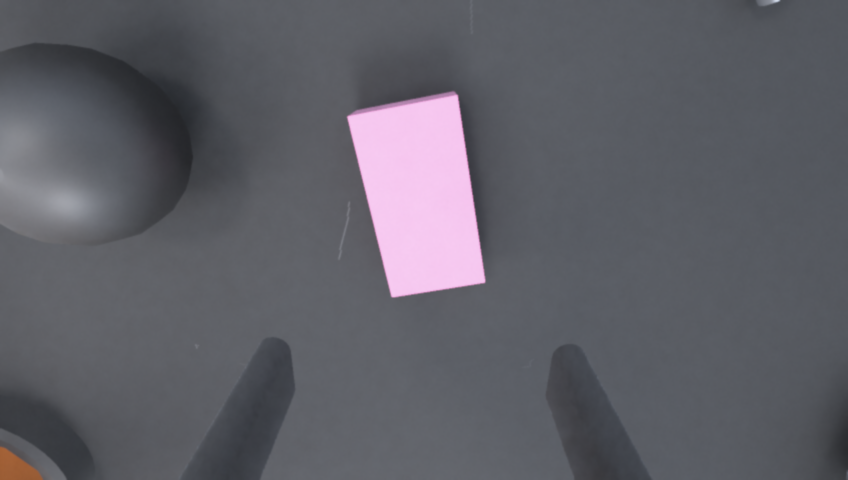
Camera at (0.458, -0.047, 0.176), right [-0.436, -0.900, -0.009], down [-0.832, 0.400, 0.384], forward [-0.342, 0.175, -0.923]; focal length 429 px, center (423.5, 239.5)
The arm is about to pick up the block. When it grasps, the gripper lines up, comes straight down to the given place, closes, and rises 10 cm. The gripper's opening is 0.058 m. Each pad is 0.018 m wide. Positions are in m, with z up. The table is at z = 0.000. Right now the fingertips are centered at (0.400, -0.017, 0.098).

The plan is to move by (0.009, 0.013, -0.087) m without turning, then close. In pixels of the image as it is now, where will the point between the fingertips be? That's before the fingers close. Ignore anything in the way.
(385, 226)

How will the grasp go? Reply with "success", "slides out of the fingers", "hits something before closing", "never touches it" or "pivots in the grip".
hits something before closing

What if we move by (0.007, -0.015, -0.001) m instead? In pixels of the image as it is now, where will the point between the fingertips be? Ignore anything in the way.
(468, 321)

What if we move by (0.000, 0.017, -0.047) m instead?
(378, 296)

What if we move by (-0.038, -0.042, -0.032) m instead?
(598, 346)

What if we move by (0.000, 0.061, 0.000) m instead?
(205, 455)

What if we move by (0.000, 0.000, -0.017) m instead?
(421, 329)

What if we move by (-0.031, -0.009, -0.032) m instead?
(489, 365)

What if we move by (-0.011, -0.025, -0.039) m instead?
(512, 285)

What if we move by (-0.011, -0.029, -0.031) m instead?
(527, 295)
